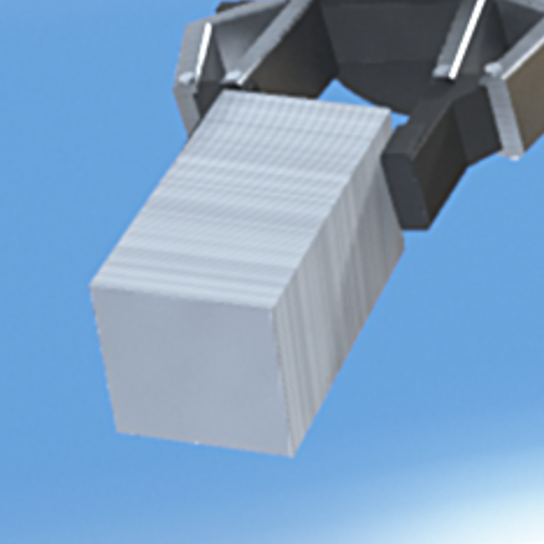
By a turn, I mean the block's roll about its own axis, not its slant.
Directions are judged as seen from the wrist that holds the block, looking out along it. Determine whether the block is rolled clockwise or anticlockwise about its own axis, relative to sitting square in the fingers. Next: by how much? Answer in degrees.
Anticlockwise, 9°
